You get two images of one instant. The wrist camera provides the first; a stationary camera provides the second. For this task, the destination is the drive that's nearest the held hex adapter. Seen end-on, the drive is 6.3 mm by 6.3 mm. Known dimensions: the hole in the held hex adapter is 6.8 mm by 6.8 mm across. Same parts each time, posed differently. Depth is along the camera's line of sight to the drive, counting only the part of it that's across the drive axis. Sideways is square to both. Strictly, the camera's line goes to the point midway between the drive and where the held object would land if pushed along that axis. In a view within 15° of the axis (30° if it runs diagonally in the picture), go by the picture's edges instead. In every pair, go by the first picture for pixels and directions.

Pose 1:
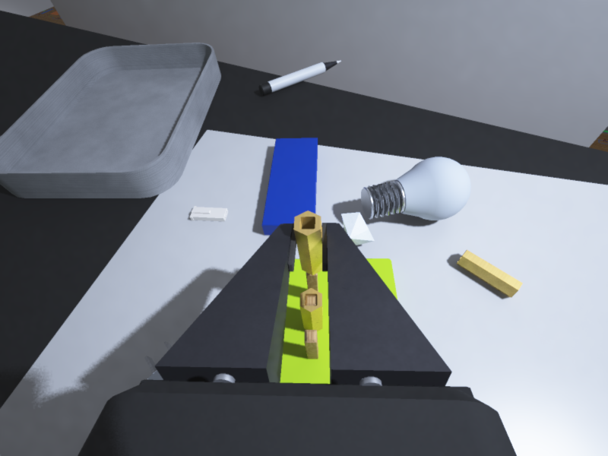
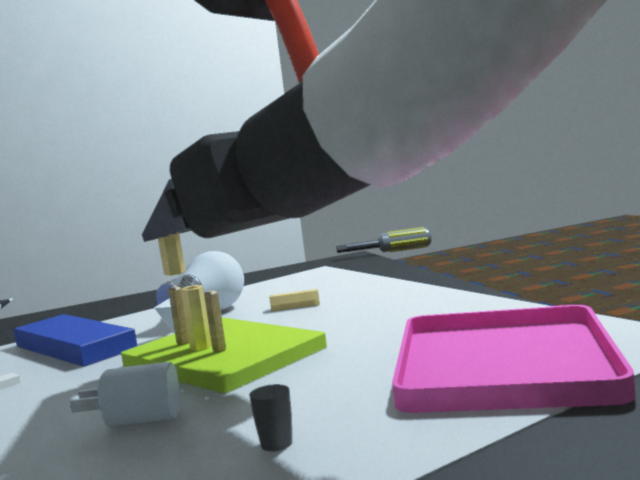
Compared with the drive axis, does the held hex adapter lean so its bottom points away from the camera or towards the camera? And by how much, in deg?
1° away

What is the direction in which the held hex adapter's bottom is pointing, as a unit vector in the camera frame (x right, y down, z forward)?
[0.08, 0.57, 0.82]

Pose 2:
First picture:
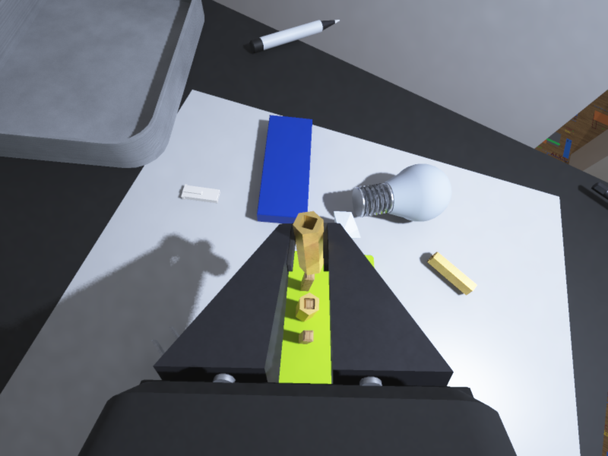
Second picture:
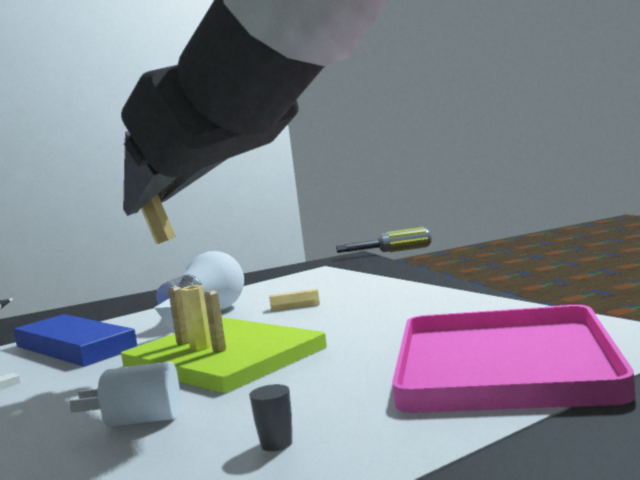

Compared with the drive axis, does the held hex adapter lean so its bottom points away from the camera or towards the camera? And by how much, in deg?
8° towards

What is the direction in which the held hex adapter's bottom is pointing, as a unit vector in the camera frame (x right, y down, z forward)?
[0.06, 0.58, 0.81]

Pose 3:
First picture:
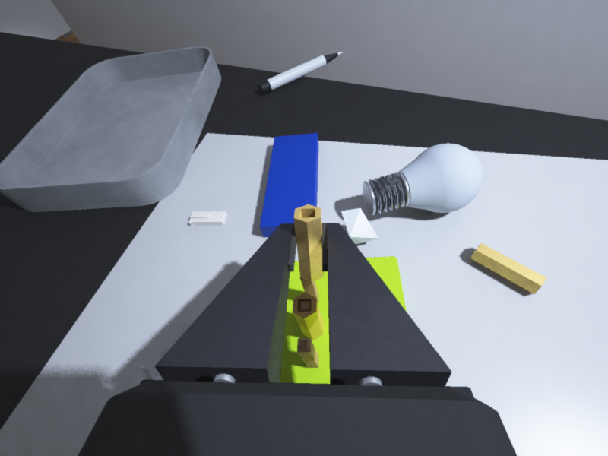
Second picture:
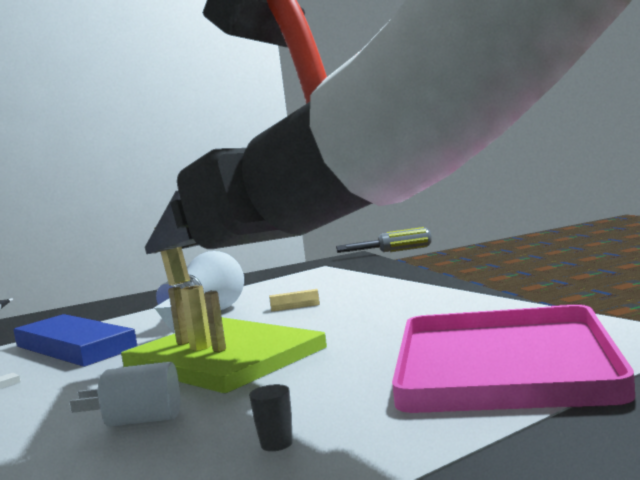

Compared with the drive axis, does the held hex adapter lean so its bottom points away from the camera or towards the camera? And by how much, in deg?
14° towards

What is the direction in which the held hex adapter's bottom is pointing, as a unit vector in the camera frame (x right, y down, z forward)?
[0.07, 0.78, 0.62]

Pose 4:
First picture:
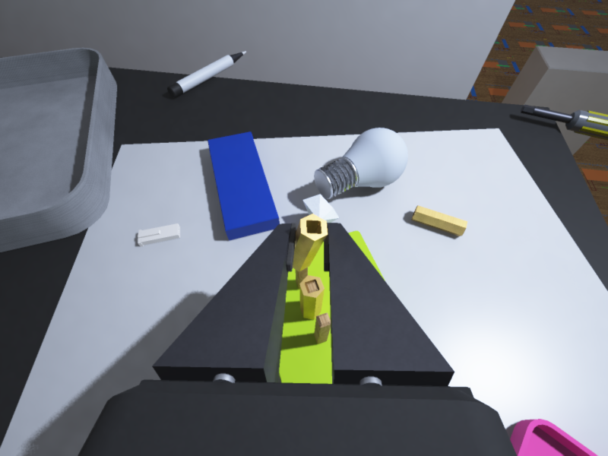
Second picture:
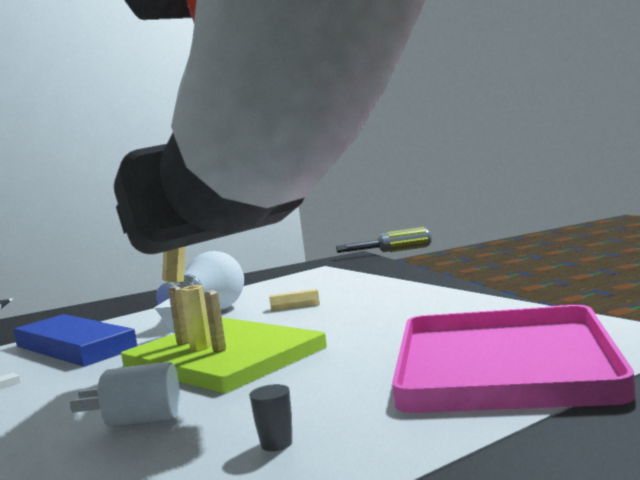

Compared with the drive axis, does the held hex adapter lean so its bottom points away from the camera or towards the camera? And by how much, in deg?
5° away

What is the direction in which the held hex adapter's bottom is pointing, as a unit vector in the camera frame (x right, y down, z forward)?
[-0.19, 0.47, 0.86]

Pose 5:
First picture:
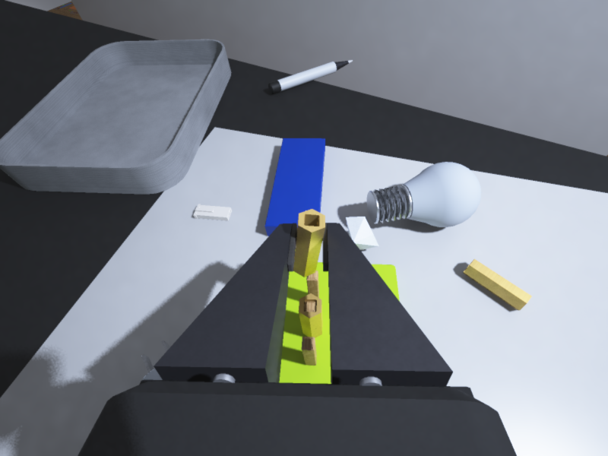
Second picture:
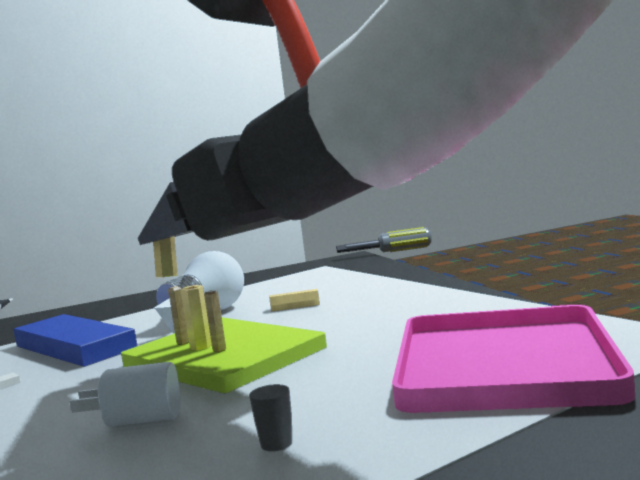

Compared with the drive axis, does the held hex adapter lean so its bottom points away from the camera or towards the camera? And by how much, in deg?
3° towards

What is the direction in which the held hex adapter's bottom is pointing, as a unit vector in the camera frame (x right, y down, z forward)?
[-0.08, 0.63, 0.77]
